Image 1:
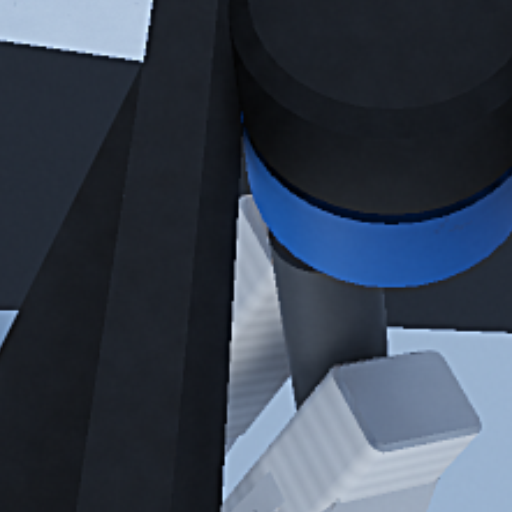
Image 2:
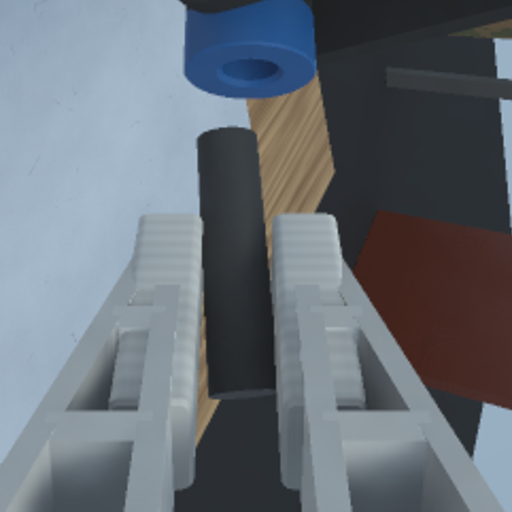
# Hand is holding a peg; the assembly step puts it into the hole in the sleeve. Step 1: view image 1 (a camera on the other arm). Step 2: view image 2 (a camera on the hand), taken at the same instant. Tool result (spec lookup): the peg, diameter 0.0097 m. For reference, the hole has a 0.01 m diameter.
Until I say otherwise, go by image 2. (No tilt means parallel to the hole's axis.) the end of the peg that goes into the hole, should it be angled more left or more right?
right

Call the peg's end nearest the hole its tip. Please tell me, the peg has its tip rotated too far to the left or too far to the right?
Too far to the left.

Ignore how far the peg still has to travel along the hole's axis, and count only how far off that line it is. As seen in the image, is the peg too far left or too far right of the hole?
Too far left

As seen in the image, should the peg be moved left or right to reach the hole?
Right

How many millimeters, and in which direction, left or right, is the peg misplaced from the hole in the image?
4 mm, left

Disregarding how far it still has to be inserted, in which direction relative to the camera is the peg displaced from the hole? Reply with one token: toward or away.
toward
